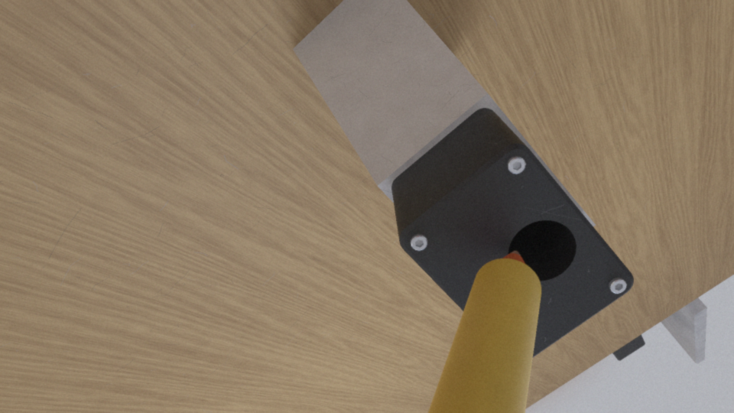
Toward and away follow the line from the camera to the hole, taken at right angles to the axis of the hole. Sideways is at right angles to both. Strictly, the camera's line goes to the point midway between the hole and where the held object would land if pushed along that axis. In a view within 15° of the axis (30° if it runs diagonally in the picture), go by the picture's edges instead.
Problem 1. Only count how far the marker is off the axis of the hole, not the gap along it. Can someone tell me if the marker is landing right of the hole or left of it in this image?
It's landing left of it.
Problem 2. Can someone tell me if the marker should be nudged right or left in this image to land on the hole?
It should be nudged right.
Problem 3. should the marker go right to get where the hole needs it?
yes
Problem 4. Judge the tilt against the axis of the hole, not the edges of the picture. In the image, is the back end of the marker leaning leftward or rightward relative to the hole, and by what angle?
Leftward, 17°
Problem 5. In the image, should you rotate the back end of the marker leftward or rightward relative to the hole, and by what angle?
Rightward, 17°
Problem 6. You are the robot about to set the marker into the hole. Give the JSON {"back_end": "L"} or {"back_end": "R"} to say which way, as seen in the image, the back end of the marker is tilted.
{"back_end": "L"}
